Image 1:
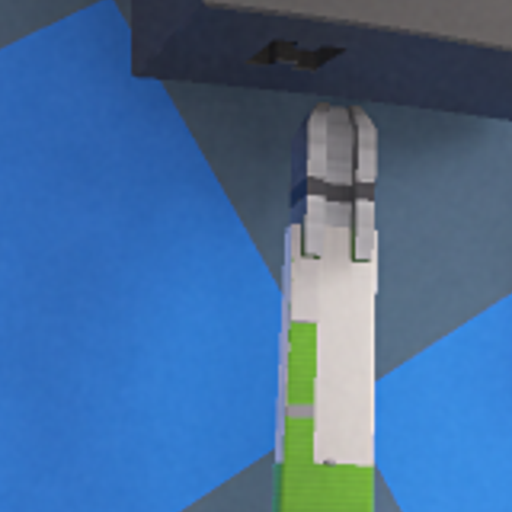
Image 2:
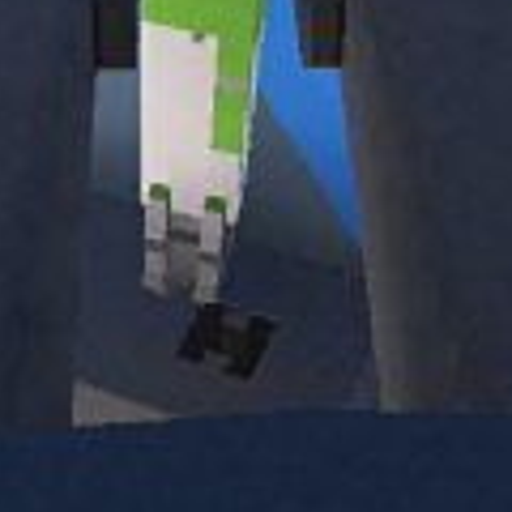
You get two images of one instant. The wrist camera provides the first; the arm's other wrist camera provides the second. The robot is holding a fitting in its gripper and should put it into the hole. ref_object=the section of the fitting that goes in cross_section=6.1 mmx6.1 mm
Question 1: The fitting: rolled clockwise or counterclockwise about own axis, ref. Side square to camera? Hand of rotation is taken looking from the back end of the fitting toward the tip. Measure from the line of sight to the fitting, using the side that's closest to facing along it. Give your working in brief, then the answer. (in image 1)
Across its tip, its midline runs from (313, 107) to (354, 112)
Square to the camera, that would run from (312, 109) to (355, 110)
So it's rolled about 16° clockwise
So: Clockwise
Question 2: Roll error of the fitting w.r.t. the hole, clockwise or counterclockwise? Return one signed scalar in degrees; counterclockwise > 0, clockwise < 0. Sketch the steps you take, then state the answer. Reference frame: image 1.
Across its tip, its midline runs from (313, 107) to (354, 112)
Matched to the hole, that would run from (314, 106) to (352, 113)
So it's rolled about 9° counterclockwise
So: +9
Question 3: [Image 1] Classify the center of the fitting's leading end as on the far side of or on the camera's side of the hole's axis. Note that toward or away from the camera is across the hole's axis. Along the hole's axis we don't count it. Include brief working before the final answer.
Image 1: tip at (333, 110), hole at (295, 56)
Image 2: tip at (187, 281), hole at (226, 337)
Let g be the gap along the axis, d the offset away from image 1's camera, and s the offset to the right in image 1
s ≈ 3.3 mm
In image 1 it looks 5.0 mm out along the axis: 0.95 g + 0.32 d = 5.0
In image 2 it looks 4.7 mm out along the axis: 0.57 g + 0.82 d - 0.04 s = 4.7
Solving: g = 4.3 mm, d = 2.9 mm
So: Far side
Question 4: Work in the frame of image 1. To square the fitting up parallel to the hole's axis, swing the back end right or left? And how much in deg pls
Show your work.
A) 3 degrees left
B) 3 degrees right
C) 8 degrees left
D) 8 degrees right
Tip at (333, 110)
30 mm back along its center line: (324, 440)
If it were straight, that would be at (340, 440)
The difference has a component of 15.8 px left
At about 11.4 px/mm, that's 15.8 / 11.4 = 1.4 mm
Its back end leans asin(1.4 / 30) = 3° that way, so its tip points right
So: B
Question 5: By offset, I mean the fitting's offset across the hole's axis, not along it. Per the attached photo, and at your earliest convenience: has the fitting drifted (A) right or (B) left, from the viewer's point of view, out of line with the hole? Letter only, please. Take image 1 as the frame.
A
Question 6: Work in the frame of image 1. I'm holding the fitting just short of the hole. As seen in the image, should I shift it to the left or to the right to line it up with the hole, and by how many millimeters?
To the left, 3.3 mm
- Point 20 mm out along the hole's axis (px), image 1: (299, 275)
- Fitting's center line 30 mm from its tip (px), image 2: (202, 38)
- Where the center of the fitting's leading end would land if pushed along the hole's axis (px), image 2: (187, 310)
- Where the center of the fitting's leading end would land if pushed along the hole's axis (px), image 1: (332, 65)
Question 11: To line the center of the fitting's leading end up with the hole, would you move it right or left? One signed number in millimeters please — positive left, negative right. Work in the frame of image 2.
-3.4
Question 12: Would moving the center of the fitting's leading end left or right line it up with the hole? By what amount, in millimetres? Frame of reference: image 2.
Right, 3.4 mm
